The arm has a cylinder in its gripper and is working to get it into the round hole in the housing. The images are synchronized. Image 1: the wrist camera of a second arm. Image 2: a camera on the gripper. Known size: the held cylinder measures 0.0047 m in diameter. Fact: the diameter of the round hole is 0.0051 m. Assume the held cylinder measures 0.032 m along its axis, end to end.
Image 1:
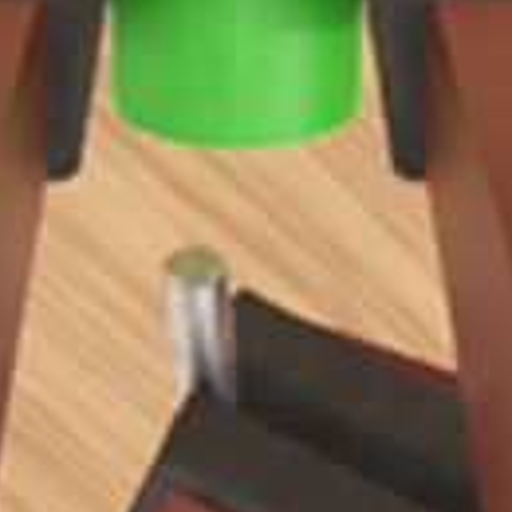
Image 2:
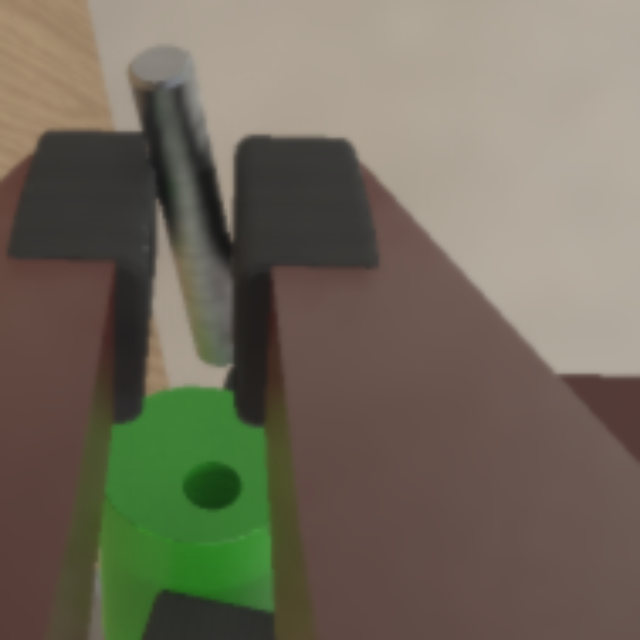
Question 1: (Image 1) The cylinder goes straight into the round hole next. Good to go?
Not yet. Tilt the cylinder's back end 4° left and 9° to the near side, pivoting on its tip. Move the cylinder 5.2 mm right and 0.7 mm to the near side. Then slide it straight in.
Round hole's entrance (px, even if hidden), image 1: (268, 107)
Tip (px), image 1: (193, 262)
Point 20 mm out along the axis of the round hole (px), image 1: (267, 368)
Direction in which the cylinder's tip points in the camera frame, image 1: [-0.07, -0.89, -0.44]
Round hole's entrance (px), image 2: (212, 485)
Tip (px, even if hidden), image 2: (224, 347)
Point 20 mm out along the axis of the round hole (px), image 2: (219, 329)
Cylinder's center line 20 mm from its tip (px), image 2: (185, 178)
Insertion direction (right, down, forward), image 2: [-0.04, 0.73, 0.68]
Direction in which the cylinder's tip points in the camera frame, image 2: [0.14, 0.70, 0.70]
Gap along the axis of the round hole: 12.0 mm
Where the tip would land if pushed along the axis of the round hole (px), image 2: (219, 437)
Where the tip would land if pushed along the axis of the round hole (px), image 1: (191, 103)
